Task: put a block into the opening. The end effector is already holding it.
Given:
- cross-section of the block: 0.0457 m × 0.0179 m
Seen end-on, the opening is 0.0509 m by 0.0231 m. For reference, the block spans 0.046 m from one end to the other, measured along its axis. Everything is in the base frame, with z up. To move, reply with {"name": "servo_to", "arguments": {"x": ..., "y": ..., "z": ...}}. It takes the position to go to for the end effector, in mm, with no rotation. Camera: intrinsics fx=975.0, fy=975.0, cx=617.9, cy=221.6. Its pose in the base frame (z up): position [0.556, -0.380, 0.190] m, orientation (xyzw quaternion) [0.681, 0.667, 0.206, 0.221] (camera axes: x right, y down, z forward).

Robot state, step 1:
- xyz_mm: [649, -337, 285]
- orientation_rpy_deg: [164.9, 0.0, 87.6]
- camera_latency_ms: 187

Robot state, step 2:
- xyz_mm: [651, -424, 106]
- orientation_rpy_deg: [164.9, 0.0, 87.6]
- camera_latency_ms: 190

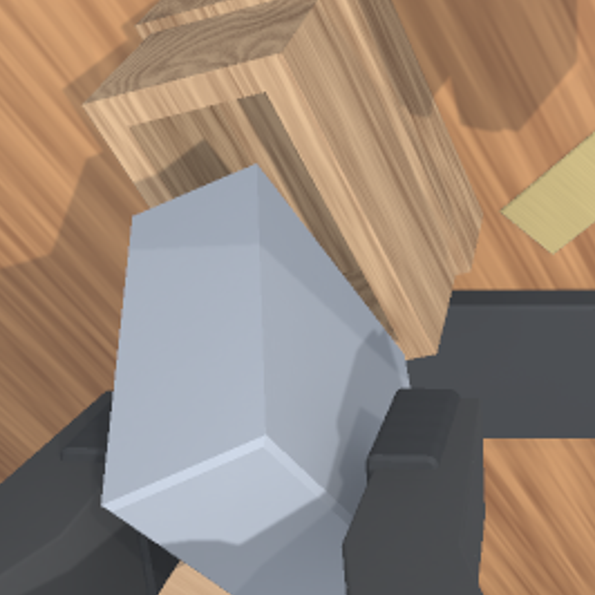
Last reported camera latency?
190 ms

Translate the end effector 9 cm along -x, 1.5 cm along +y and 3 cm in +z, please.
{"name": "servo_to", "arguments": {"x": 561, "y": -409, "z": 136}}

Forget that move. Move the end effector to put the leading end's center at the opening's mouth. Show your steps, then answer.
Now at [651, -424, 106]
Move by [2, -7, -15]
x: 651 + 2 = 653
y: -424 - 7 = -431
z: 106 - 15 = 91
Final answer: {"name": "servo_to", "arguments": {"x": 653, "y": -431, "z": 91}}

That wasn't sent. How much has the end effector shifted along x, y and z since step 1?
[2, -87, -179]
